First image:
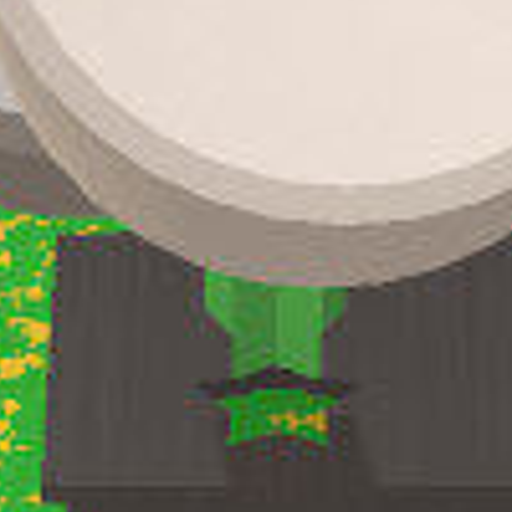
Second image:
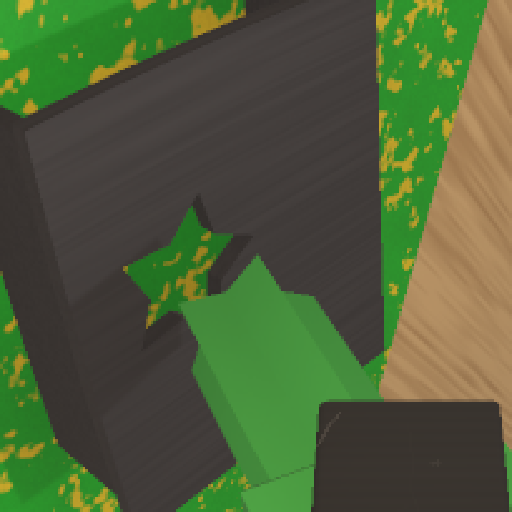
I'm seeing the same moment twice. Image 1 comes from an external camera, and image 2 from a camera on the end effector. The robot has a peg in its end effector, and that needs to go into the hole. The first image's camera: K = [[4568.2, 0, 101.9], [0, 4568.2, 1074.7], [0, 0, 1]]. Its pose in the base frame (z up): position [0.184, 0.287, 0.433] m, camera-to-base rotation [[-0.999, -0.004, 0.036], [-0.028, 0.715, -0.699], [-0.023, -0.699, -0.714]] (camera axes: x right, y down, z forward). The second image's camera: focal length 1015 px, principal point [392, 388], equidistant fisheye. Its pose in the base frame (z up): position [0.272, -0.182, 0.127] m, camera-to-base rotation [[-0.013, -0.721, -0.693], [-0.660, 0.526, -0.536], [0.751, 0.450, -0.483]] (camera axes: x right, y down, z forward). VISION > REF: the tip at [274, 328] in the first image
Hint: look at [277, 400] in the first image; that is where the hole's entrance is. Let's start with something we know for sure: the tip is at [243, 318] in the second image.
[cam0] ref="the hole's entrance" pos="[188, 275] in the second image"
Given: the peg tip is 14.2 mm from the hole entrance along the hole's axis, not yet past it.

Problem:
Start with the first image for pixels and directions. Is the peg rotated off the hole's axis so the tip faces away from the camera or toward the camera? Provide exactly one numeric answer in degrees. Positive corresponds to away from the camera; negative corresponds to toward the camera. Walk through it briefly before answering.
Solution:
If it were straight, the peg would be seen about 54° from end-on
It's seen about 31° from end-on
Its rear end leans 54 - 31 = 23° toward the camera, so its tip points away from the camera
=> 23

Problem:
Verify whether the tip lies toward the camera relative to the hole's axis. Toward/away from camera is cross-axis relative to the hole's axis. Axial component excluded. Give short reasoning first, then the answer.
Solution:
The first image: tip at [274, 328], hole at [277, 400]
The second image: tip at [243, 318], hole at [188, 275]
Let g be the gap along the axis, d the offset away from the first image's camera, and s the offset to the right in the first image
s ≈ -0.5 mm
In the first image it looks 10.2 mm out along the axis: 0.8 g + 0.61 d = 10.2
In the second image it looks 1.2 mm across the axis (down is positive): -0.8 d + 0.6 s = 1.2
Solving: g = 14.2 mm, d = -1.9 mm
=> yes

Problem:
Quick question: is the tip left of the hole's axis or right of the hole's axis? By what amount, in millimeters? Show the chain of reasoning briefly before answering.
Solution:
Tip at [274, 328], hole at [277, 400]
Gap along the axis ≈ 14.2 mm
Pushed straight in, it lands at [274, 408]
Its miss has a component of 3.3 px left
Scale that way ≈ 6.88 px/mm
Offset = 3.3 / 6.88 = 0.5 mm
=> left, 0.5 mm

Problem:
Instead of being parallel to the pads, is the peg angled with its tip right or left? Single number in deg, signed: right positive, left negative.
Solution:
1
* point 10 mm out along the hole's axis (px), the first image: [278, 344]
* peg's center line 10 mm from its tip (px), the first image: [276, 291]
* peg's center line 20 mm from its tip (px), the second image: [298, 412]
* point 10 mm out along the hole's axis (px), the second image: [233, 303]
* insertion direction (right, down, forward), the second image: [-0.75, -0.45, 0.48]
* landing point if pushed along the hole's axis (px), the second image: [178, 279]
